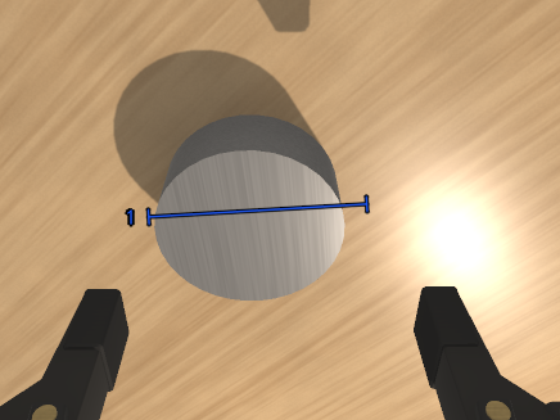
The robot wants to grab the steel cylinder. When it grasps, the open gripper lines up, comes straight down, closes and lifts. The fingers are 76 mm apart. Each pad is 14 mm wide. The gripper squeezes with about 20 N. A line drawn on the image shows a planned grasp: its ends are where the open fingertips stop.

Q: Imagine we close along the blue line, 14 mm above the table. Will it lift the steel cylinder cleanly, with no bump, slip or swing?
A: Yes
